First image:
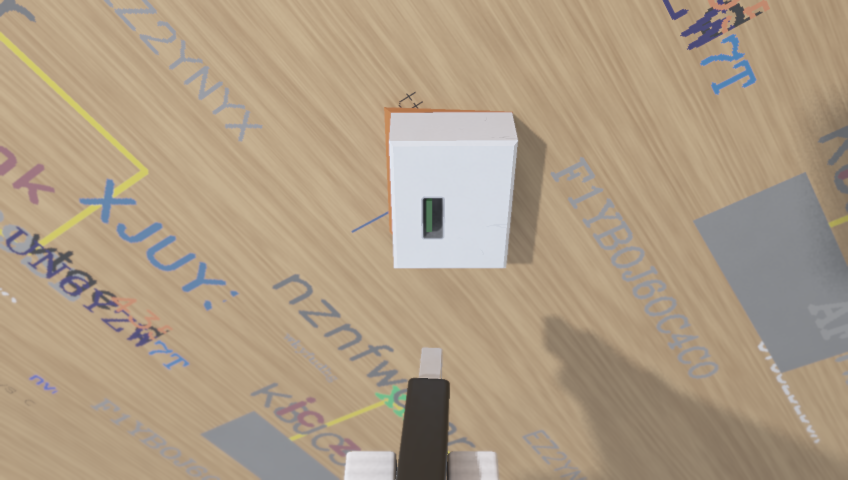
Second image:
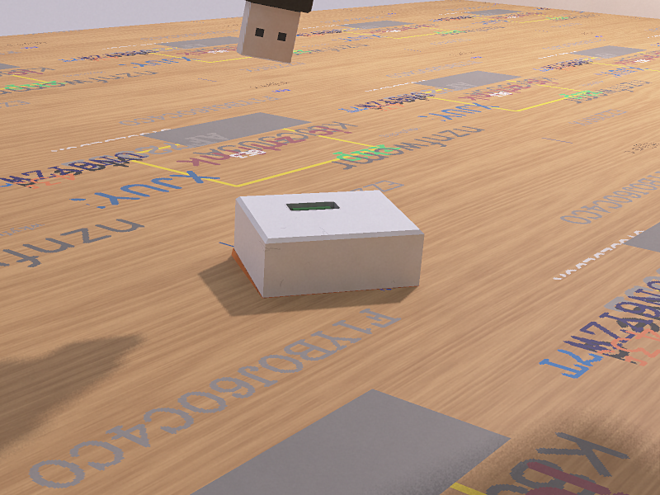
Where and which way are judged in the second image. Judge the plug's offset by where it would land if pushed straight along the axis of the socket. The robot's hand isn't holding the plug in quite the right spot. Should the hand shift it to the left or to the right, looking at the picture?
It should shift it to the right.
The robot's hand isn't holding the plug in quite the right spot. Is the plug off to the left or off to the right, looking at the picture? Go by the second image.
It's off to the left.
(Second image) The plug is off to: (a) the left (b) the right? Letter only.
a
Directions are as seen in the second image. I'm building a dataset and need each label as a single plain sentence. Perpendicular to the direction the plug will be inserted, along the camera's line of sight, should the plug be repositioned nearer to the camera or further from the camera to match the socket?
It should be repositioned further from the camera.
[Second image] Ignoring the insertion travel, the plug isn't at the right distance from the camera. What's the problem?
It's too close to the camera.
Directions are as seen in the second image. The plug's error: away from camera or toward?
Toward the camera.
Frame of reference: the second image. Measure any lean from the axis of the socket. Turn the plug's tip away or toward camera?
away
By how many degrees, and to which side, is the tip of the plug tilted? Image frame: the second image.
8.6° to the left
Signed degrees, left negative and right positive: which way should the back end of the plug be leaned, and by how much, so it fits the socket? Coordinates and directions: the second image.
-8.6°
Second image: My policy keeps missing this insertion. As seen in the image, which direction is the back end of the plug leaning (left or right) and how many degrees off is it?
Right, 8.6 degrees
